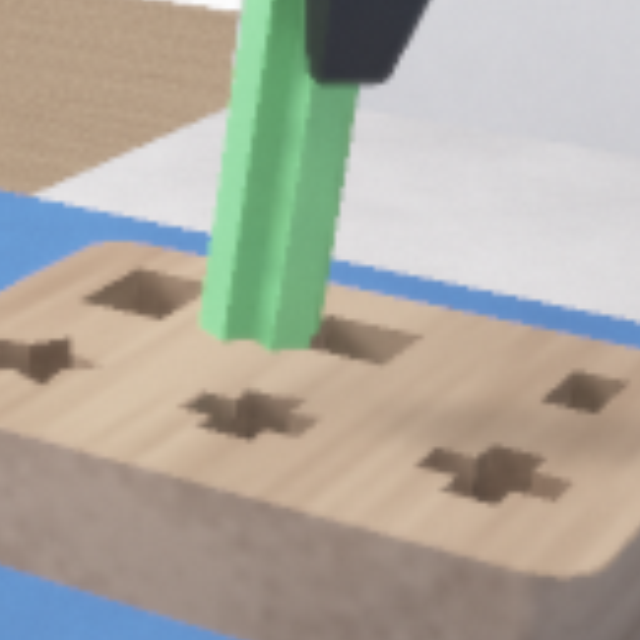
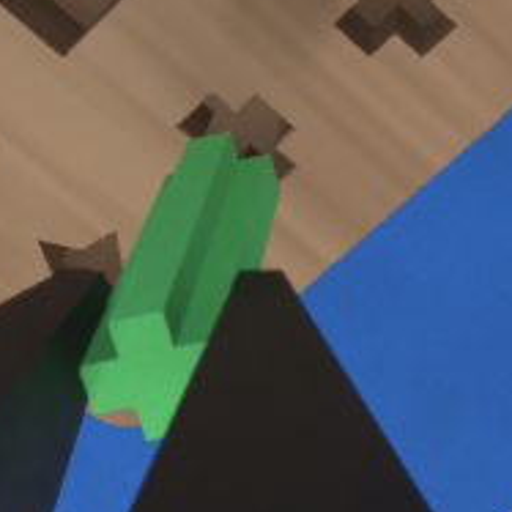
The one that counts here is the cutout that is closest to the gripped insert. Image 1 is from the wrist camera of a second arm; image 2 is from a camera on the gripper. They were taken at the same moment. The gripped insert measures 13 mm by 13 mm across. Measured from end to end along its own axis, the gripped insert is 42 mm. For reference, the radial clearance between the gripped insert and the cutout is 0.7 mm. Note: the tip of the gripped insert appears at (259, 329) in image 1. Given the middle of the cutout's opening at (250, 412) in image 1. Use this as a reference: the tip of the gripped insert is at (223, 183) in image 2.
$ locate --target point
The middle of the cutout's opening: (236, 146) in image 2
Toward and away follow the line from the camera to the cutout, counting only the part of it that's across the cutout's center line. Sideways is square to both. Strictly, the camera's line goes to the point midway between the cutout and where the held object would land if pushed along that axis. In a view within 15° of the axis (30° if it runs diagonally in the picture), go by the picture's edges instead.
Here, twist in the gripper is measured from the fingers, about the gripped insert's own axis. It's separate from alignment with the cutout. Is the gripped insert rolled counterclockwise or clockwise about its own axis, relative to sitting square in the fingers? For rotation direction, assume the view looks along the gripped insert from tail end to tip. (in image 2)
counterclockwise
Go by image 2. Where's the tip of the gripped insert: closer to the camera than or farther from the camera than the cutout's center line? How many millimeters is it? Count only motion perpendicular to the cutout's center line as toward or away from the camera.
closer, 0.2 mm
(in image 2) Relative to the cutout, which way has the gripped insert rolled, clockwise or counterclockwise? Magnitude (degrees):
clockwise, 32°
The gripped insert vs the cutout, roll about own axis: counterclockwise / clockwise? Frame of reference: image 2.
clockwise
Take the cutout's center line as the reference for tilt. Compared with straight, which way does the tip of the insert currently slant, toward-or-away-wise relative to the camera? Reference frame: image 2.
Away from the camera
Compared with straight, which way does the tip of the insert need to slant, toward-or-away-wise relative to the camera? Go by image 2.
Toward the camera
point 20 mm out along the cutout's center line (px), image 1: (264, 250)
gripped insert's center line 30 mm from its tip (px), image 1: (297, 75)
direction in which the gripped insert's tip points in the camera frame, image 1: [-0.06, 0.92, 0.38]
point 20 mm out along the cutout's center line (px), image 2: (209, 223)
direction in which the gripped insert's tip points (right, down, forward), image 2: [-0.04, -0.32, 0.95]
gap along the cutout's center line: 10.4 mm
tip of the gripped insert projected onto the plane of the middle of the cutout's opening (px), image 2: (236, 145)
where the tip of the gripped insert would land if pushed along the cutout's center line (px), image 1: (251, 412)
